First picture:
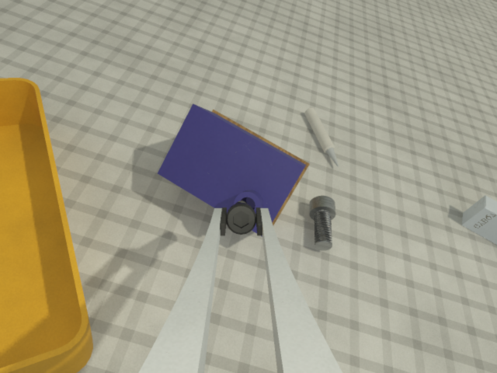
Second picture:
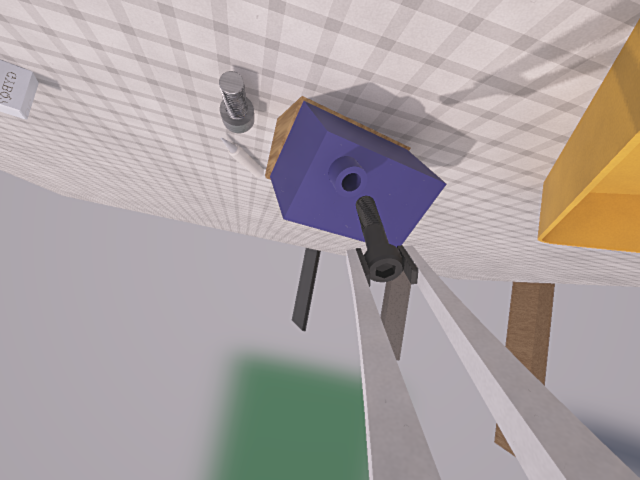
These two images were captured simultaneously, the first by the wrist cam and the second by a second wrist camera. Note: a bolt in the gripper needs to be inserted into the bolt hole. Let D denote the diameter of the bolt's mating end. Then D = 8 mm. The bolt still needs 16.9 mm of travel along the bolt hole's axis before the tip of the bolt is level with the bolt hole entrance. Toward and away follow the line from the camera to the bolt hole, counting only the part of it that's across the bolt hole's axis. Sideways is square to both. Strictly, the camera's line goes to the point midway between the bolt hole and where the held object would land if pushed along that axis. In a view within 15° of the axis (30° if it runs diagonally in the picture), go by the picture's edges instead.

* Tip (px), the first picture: (241, 208)
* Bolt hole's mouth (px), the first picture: (247, 205)
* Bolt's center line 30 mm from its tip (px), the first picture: (241, 216)
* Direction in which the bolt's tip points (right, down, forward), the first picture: [0.00, -0.06, 1.00]
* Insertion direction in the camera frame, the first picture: [0.19, -0.08, 0.98]
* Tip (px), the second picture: (364, 203)
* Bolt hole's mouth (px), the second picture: (351, 182)
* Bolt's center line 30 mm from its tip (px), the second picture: (380, 253)
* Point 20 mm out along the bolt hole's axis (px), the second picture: (367, 206)
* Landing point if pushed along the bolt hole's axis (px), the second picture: (351, 183)
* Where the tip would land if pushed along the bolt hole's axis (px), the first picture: (247, 204)
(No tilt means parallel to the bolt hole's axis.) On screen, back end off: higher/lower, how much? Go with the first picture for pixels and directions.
Higher, 1.7°
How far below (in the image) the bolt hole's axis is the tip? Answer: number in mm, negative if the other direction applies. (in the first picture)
-0.7
